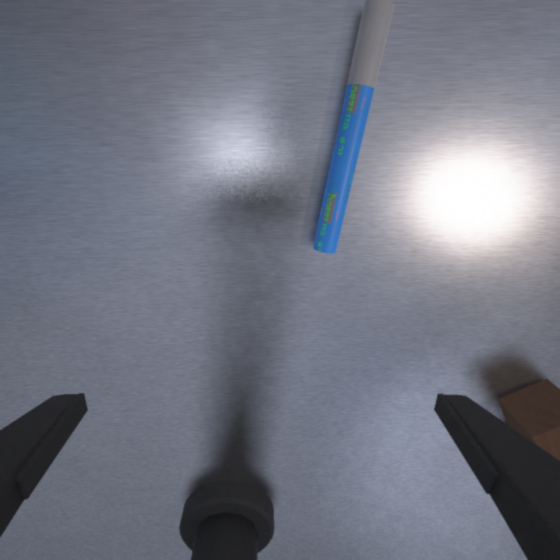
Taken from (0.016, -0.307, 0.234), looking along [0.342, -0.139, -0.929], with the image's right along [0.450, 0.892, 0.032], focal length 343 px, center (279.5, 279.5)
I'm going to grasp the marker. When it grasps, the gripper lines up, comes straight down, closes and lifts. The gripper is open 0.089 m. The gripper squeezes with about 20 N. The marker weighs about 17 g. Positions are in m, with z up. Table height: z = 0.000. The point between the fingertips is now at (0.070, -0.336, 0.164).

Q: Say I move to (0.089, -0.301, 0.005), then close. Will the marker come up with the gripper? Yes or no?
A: Yes
